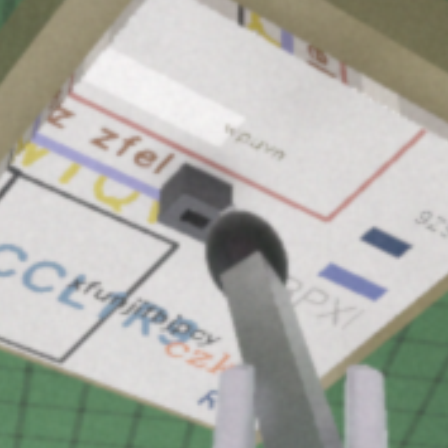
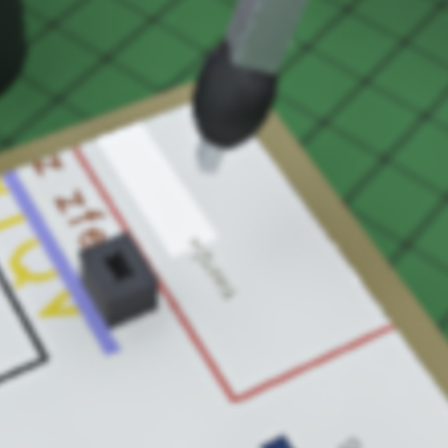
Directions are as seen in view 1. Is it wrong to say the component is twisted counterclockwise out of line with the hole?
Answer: Yes

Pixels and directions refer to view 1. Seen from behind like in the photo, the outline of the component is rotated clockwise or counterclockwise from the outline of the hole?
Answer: clockwise

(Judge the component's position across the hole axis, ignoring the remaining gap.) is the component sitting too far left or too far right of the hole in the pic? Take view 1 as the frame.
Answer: too far right

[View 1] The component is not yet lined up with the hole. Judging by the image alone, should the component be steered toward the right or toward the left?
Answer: Toward the left

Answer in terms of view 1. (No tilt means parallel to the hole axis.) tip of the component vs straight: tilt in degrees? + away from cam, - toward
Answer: +20°

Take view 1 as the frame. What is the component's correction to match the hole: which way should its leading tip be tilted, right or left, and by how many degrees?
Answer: Right, 8 degrees

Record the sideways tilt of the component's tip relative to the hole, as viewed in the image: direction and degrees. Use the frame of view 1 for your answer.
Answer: Left, 8°

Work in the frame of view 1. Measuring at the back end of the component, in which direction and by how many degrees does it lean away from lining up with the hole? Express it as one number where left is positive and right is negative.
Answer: -8°

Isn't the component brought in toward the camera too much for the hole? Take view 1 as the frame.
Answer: Yes
